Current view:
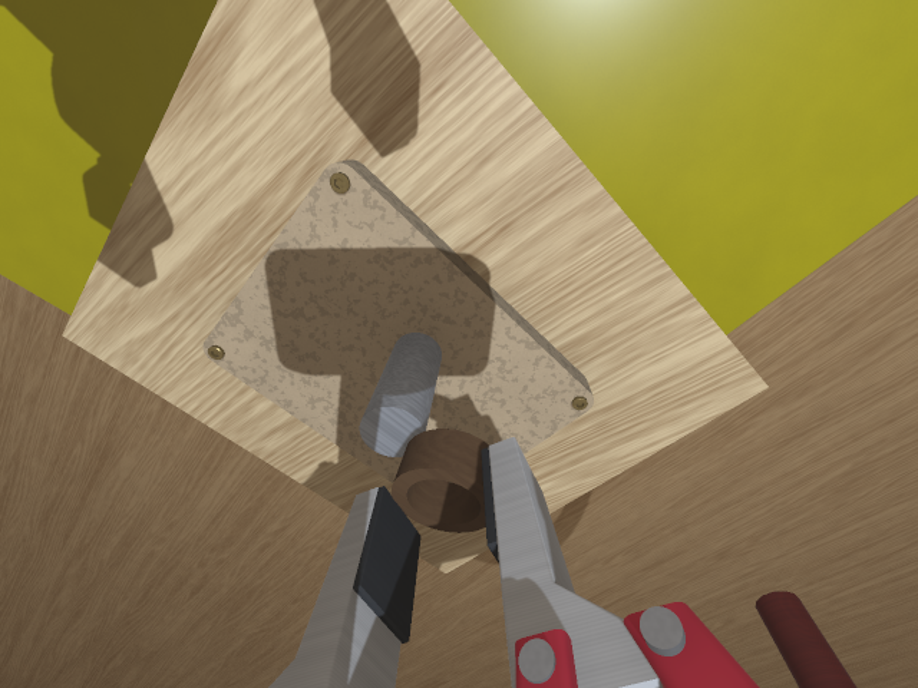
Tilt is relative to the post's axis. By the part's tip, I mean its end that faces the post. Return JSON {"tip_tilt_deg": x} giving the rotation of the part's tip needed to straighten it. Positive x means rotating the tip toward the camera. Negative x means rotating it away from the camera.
{"tip_tilt_deg": -8}
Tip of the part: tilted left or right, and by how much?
Right by 5°
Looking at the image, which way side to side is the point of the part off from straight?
Right
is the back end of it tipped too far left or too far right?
left
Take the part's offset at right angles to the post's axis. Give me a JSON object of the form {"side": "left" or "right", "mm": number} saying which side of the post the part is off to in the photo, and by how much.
{"side": "right", "mm": 17.5}
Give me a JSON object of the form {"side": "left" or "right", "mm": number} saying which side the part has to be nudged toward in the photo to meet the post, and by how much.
{"side": "left", "mm": 17.5}
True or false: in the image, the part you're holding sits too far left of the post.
False
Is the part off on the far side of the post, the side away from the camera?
Yes
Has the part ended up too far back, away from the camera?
Yes
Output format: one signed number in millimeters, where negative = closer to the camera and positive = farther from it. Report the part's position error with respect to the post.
1.3
